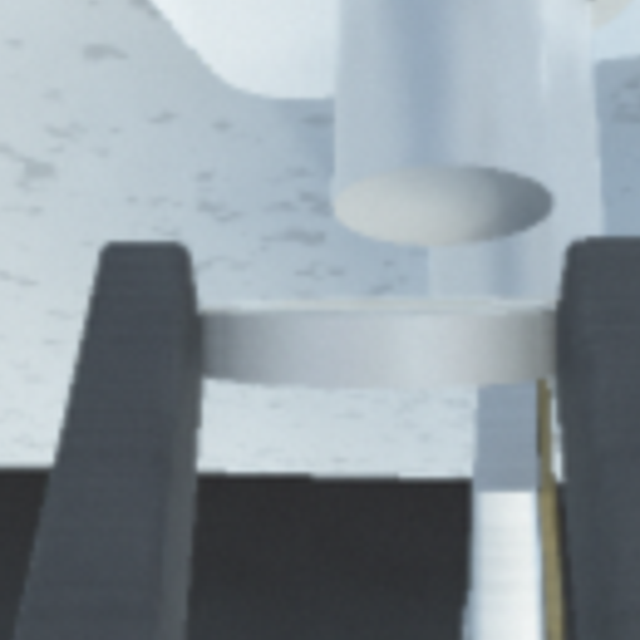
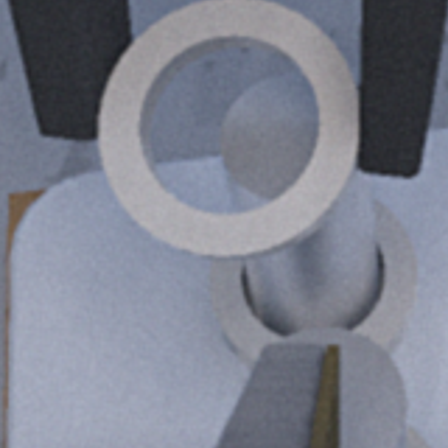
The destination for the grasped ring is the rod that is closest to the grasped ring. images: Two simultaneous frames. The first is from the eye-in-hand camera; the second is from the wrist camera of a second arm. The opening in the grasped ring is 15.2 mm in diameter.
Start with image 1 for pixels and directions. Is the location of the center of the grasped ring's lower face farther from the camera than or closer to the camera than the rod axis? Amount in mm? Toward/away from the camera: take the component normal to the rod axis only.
3 mm farther
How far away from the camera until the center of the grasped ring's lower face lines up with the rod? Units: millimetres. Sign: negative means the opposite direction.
-3
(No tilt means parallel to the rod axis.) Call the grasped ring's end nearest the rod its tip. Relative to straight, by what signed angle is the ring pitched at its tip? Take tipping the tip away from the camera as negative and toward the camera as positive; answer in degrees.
+20°
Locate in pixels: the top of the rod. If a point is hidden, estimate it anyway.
(443, 207)
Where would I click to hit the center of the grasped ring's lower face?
(377, 303)
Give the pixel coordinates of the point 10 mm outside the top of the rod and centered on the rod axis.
(446, 364)
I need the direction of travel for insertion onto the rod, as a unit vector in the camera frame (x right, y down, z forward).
[0.01, -0.94, 0.34]
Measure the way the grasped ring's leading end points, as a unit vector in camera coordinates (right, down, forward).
[-0.01, -1.00, 0.00]
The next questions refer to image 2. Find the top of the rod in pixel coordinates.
(295, 136)
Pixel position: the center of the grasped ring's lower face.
(237, 132)
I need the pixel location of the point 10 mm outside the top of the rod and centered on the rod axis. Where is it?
(287, 76)
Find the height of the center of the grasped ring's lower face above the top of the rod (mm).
5
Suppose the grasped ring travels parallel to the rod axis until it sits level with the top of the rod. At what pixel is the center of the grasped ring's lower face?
(243, 161)
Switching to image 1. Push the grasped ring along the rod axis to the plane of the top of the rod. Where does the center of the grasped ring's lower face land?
(376, 226)
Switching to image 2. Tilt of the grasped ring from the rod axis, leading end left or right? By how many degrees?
6° right
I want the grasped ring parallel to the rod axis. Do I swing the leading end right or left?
left
